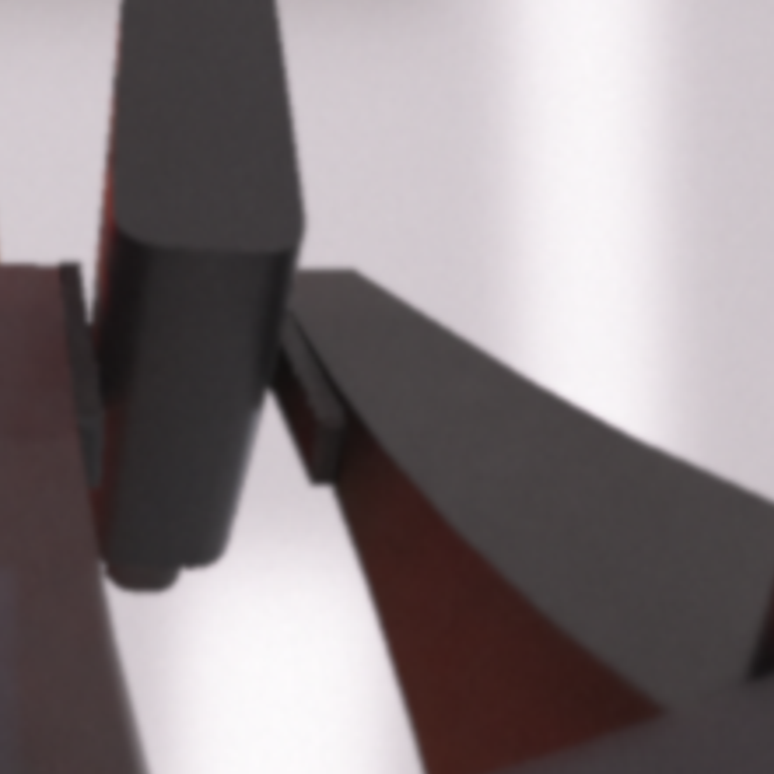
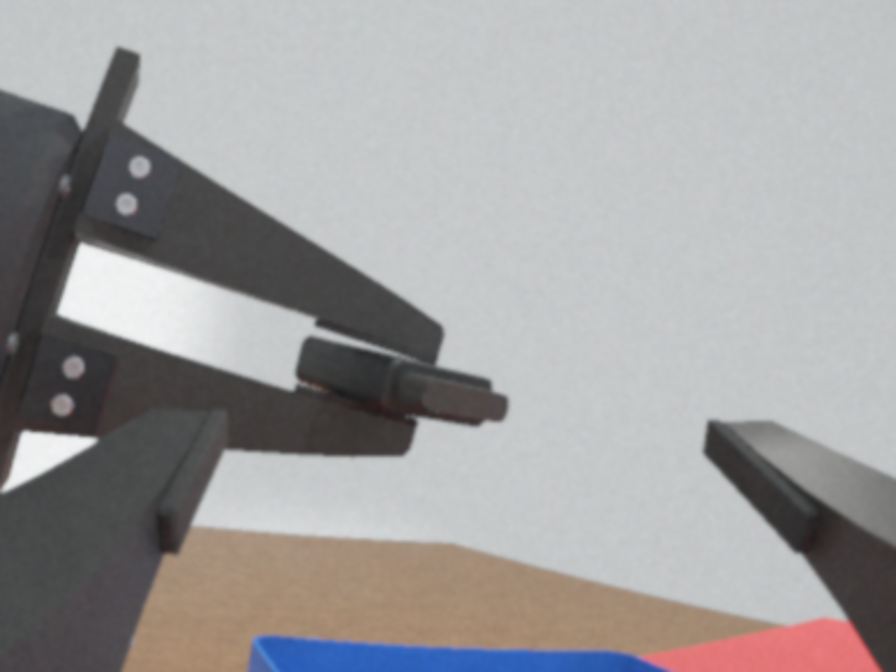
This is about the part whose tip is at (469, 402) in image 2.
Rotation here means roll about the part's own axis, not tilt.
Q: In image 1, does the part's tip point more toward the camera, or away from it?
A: away
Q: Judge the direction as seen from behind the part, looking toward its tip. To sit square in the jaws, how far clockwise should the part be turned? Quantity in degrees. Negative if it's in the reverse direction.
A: -4.4
